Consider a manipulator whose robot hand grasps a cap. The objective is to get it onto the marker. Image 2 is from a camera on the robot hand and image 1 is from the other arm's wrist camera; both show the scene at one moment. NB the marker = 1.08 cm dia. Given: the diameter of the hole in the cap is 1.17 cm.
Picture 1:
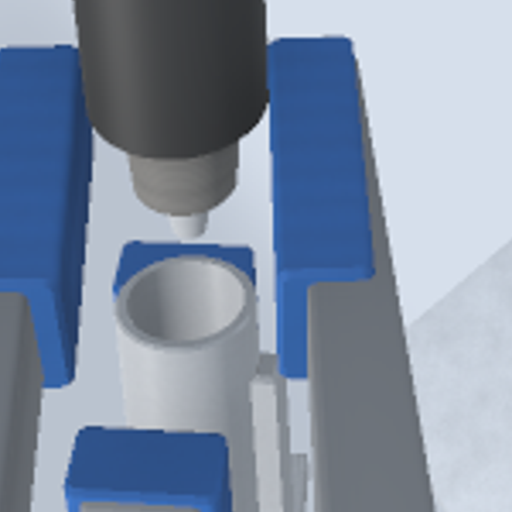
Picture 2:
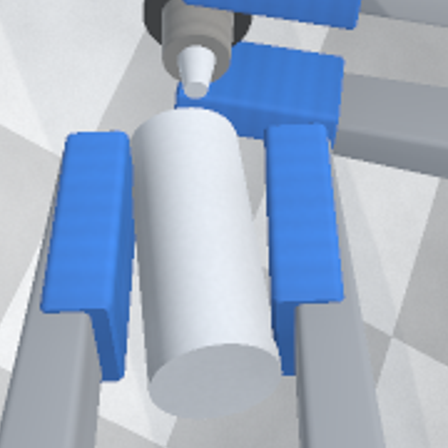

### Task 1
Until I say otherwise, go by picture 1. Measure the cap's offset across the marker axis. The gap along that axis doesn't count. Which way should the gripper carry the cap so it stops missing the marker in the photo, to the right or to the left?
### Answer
It should carry it to the right.
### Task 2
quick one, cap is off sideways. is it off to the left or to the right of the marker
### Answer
to the left
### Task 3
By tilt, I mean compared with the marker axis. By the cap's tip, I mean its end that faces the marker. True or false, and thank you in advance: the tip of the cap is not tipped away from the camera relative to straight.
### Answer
False
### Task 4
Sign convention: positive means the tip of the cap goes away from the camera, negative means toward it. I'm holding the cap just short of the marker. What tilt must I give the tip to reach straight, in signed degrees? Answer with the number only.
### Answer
-7.8
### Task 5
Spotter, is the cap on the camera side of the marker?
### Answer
No
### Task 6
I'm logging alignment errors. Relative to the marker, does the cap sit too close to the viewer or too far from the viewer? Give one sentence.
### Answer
It sits too far from the viewer.
